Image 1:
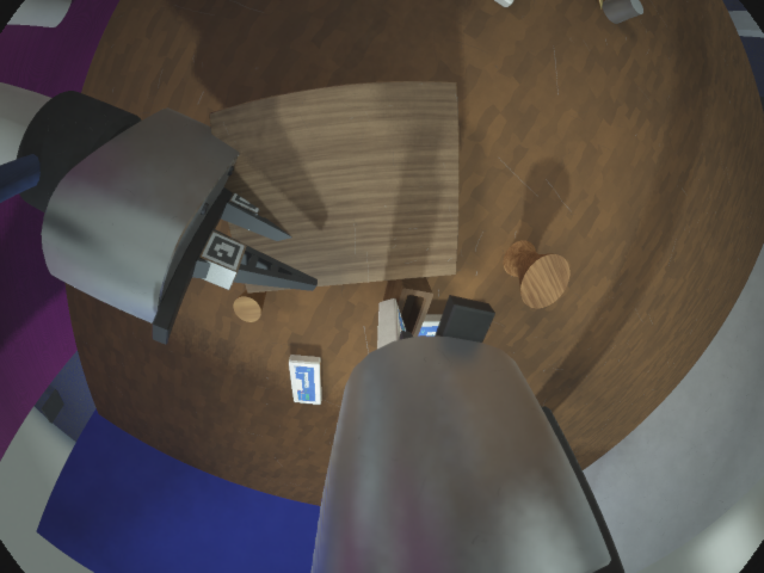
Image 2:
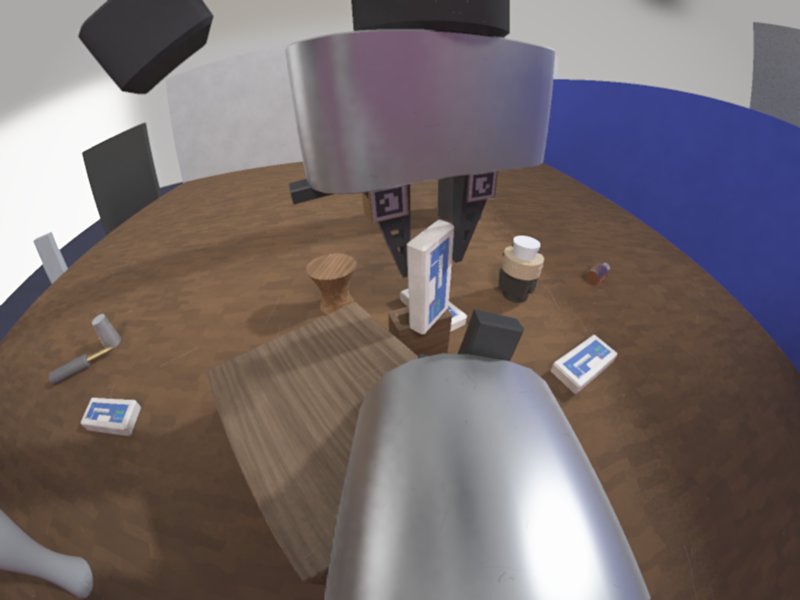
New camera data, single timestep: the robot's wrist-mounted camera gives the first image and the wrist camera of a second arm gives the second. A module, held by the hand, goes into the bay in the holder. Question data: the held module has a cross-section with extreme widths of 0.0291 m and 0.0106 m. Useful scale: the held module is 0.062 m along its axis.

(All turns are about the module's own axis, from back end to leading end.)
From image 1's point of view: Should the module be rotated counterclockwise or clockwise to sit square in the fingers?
clockwise

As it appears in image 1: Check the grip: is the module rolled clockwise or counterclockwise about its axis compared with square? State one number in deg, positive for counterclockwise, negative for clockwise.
30.5

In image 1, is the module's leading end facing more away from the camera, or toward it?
away
